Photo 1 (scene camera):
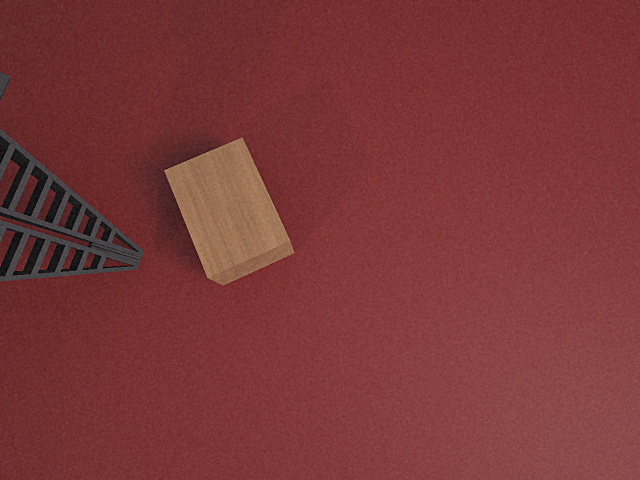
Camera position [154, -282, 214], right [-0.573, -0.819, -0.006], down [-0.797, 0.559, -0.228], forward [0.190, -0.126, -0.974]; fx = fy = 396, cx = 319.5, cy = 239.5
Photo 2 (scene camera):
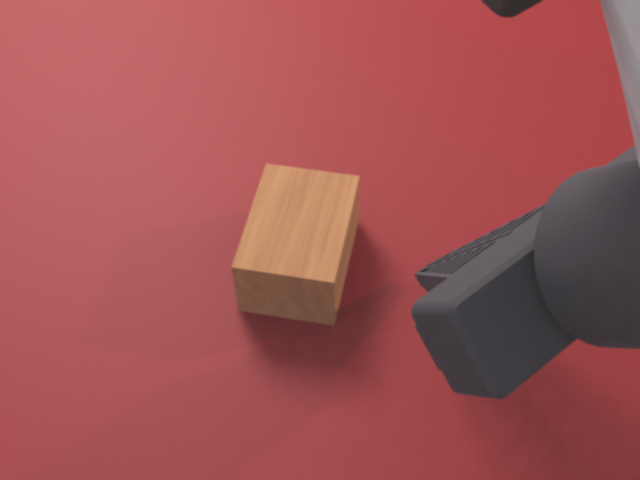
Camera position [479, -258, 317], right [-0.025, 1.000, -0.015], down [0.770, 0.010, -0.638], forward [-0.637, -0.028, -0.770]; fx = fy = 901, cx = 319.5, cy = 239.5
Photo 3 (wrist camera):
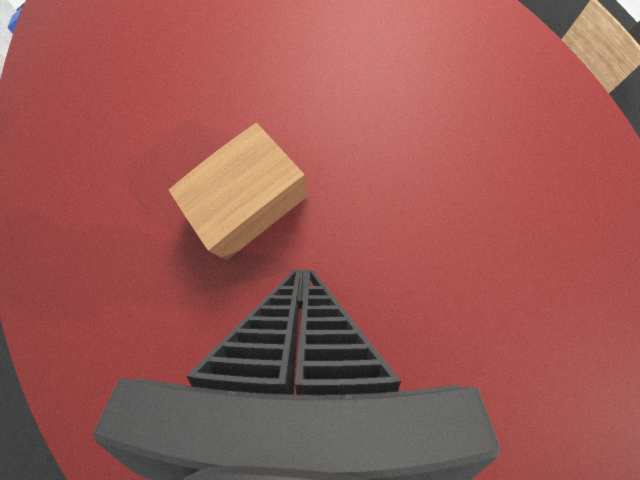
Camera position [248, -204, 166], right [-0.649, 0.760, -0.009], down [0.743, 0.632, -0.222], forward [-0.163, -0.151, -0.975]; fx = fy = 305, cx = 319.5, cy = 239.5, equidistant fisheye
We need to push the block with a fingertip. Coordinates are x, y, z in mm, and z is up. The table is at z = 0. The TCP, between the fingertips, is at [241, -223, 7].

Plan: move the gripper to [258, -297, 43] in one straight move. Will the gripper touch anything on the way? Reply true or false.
true

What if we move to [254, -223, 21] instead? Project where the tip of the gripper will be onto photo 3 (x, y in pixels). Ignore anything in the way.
[283, 291]

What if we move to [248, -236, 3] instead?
[277, 269]

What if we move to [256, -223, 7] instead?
[284, 295]

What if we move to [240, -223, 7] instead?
[303, 273]
